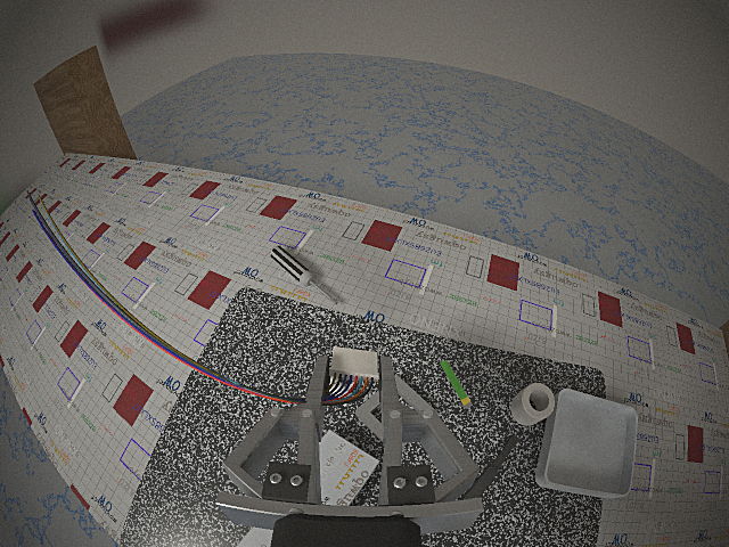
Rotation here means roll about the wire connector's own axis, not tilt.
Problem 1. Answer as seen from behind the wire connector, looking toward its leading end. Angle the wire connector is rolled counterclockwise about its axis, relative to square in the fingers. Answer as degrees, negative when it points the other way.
-9
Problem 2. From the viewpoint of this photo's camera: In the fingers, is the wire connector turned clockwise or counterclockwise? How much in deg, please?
Clockwise, 9°
